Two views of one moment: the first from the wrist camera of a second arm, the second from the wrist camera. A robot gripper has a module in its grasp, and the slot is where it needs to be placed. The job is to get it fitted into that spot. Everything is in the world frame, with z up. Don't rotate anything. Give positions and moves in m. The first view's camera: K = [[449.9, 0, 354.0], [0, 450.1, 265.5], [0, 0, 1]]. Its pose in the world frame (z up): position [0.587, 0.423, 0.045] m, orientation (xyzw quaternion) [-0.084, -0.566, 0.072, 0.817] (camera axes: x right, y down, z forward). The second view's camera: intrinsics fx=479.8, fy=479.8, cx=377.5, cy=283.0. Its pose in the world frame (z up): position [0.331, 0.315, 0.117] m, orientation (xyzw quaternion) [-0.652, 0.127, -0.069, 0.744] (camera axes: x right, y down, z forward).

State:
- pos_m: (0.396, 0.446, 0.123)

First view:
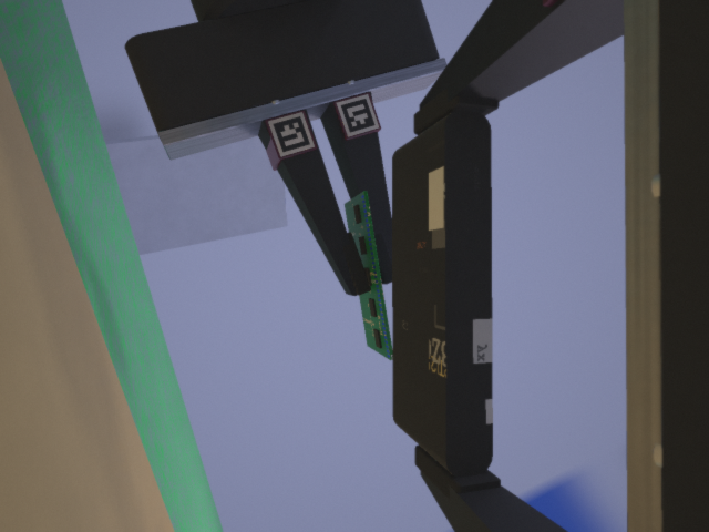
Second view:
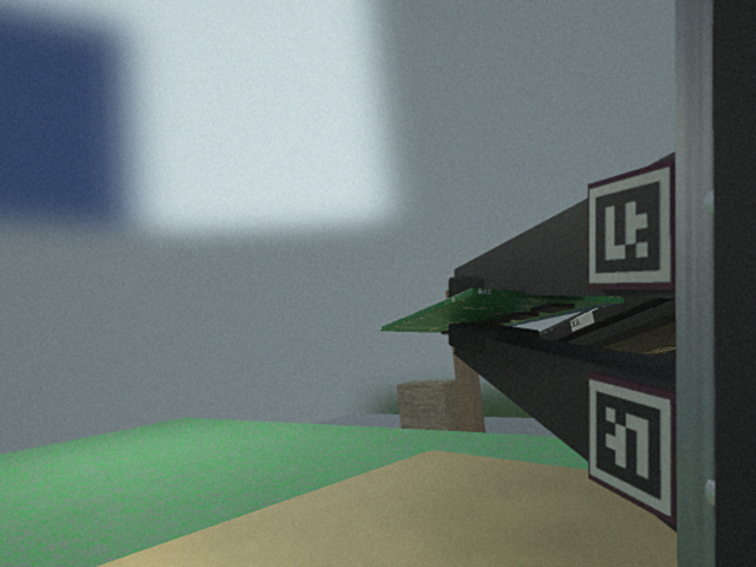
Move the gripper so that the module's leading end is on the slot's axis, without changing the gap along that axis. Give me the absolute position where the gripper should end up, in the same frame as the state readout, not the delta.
(0.396, 0.446, 0.123)
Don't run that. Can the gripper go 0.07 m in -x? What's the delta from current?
(-0.070, 0.000, 0.000)
